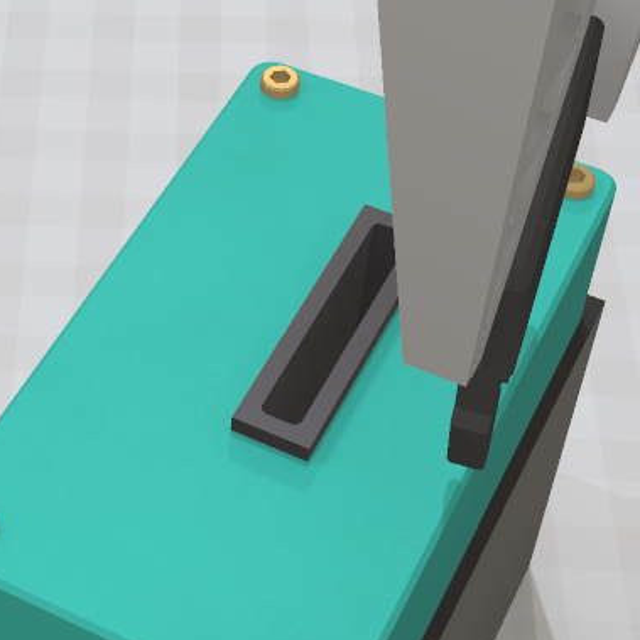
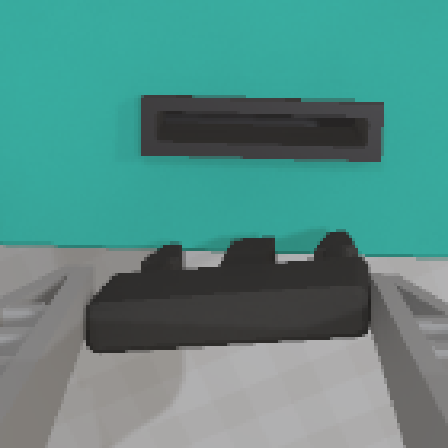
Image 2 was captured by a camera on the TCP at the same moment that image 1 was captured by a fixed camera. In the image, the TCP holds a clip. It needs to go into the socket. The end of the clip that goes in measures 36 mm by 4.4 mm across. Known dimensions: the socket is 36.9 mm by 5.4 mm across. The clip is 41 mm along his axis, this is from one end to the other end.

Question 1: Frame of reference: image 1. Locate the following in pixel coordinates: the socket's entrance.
[338, 319]
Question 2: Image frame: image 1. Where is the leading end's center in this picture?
[495, 358]
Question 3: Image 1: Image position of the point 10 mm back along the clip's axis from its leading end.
[504, 310]
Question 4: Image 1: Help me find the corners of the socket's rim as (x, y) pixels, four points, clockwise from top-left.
[374, 221], [412, 235], [298, 427], [258, 410]
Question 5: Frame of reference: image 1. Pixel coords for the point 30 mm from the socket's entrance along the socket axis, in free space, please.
[362, 149]
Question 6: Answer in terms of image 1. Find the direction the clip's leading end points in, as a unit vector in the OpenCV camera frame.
[0.12, 0.61, 0.79]
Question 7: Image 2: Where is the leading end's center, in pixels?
[255, 249]
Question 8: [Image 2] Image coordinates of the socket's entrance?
[261, 129]
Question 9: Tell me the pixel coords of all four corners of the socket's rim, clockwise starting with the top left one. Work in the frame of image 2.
[155, 111], [369, 117], [367, 147], [154, 141]
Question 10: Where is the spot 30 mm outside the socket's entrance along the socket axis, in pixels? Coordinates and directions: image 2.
[265, 160]
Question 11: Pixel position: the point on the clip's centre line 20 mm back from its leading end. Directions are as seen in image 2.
[241, 280]
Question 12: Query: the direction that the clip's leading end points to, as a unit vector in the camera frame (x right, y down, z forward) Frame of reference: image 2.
[0.14, -0.18, 0.97]
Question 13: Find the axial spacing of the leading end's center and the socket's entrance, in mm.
4.4
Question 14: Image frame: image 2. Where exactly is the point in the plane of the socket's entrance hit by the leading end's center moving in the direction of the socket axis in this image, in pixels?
[254, 243]
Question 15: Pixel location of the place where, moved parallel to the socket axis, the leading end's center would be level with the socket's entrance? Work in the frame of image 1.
[490, 381]
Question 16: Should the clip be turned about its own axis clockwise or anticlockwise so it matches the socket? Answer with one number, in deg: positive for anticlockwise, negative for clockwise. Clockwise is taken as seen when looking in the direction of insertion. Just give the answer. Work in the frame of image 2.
-8
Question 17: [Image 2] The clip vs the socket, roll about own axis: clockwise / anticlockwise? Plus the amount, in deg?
8° anticlockwise
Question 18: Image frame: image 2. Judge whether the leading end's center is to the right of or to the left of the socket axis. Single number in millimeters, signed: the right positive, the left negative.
-1.1
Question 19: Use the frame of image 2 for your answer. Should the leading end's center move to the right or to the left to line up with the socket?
right
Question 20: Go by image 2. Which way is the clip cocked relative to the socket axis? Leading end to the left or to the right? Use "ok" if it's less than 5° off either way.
right
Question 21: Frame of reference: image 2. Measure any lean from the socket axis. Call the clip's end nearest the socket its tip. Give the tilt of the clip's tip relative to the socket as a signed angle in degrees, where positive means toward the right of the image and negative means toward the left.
+7°
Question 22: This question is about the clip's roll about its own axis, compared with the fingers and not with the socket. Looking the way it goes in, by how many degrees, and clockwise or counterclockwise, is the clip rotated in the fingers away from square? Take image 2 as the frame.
It's rotated 8° counterclockwise away from square.
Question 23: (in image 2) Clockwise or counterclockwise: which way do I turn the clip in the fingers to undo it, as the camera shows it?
clockwise
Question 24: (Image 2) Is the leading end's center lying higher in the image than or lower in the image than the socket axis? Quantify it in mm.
20.5 mm lower
